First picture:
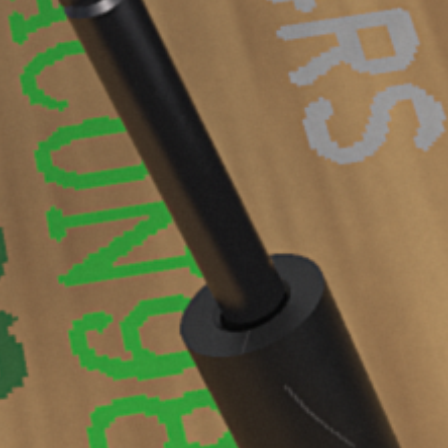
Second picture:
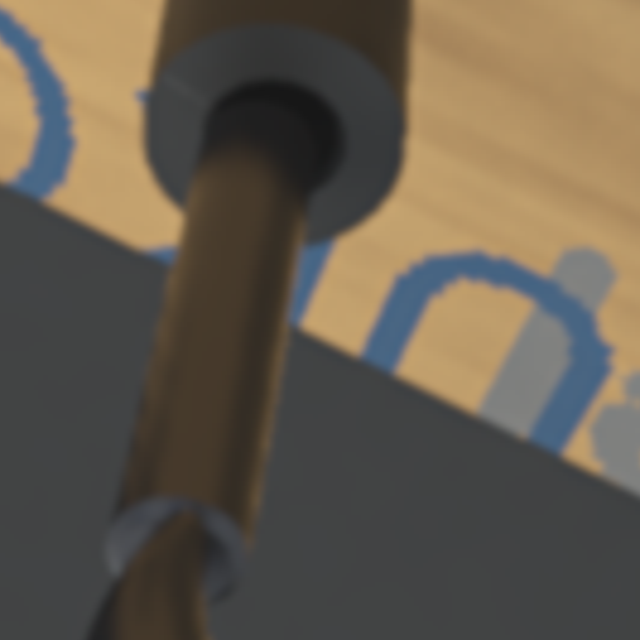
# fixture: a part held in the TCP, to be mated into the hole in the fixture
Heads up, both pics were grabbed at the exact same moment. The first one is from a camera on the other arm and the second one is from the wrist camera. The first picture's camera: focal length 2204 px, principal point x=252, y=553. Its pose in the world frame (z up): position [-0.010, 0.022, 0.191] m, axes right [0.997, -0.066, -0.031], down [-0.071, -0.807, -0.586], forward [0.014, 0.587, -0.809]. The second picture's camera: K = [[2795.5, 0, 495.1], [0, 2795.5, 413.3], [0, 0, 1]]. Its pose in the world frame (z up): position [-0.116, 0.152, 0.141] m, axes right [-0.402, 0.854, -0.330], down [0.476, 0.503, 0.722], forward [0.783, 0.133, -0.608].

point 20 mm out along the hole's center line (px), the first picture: x=162, y=120
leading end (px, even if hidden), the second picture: x=259, y=145
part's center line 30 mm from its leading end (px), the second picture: x=187, y=507
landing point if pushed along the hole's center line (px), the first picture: x=256, y=306
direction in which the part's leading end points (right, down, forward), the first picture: [0.37, 0.65, 0.66]
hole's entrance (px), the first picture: x=251, y=304
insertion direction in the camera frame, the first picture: [0.36, 0.68, 0.63]
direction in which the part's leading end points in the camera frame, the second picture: [0.04, -0.59, 0.80]
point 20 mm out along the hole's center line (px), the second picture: x=247, y=375
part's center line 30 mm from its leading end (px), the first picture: x=114, y=26
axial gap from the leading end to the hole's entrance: 0.3 mm
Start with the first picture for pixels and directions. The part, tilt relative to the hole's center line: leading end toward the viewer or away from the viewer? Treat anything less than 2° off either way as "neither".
away
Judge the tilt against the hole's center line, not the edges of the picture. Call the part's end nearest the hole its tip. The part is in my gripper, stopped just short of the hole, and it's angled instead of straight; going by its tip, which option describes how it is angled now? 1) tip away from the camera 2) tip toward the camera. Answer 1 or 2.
1
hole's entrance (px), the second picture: x=274, y=140
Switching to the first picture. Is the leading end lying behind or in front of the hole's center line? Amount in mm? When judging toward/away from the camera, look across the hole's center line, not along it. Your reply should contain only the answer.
in front, 0.7 mm
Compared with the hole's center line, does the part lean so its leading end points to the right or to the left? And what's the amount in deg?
right, 1°
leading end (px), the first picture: x=255, y=303
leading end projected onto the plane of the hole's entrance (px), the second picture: x=260, y=143
